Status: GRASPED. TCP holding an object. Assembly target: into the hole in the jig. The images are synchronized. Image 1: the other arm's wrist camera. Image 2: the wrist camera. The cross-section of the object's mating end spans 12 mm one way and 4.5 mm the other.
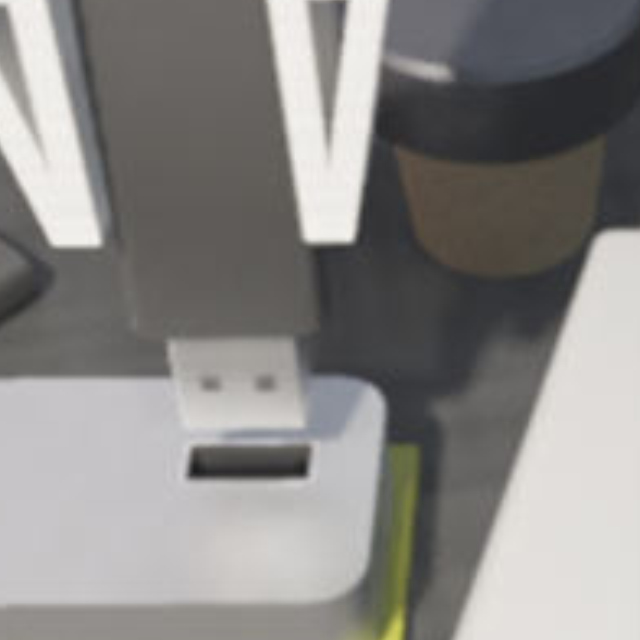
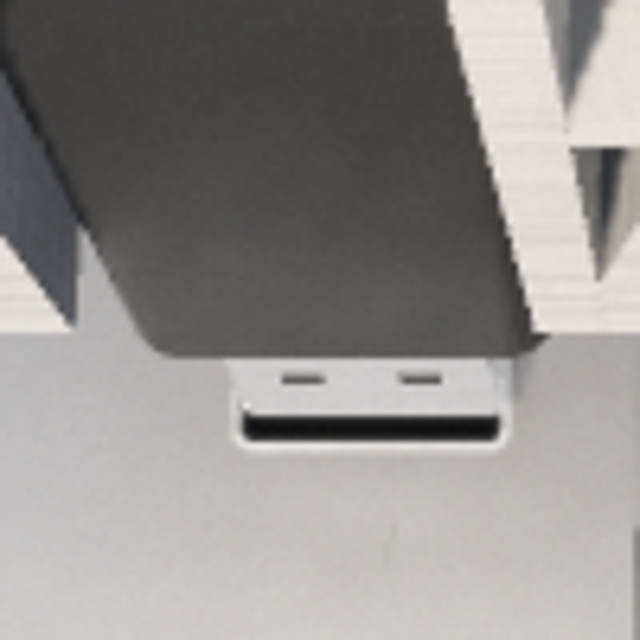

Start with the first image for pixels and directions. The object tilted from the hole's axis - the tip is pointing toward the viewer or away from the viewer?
toward
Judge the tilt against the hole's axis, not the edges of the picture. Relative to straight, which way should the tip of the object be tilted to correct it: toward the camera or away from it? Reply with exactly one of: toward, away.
away
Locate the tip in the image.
(249, 416)
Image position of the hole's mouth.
(249, 462)
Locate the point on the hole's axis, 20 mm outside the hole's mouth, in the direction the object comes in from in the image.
(222, 321)
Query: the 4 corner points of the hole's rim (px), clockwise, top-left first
(190, 444), (314, 443), (309, 480), (183, 481)
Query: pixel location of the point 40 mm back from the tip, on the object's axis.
(191, 59)
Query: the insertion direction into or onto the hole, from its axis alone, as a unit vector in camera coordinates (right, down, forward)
[-0.02, 0.72, 0.69]
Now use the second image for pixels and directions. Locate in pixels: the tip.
(376, 370)
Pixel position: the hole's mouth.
(371, 390)
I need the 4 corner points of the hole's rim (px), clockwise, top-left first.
(243, 338), (502, 339), (500, 442), (240, 442)
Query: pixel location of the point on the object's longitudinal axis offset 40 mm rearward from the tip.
(262, 38)
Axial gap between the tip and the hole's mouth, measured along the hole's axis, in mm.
6.9 mm
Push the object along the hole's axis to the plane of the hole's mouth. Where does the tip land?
(388, 392)
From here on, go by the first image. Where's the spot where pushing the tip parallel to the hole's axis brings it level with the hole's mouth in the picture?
(257, 462)
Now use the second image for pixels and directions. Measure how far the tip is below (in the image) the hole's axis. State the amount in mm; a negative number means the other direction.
0.1
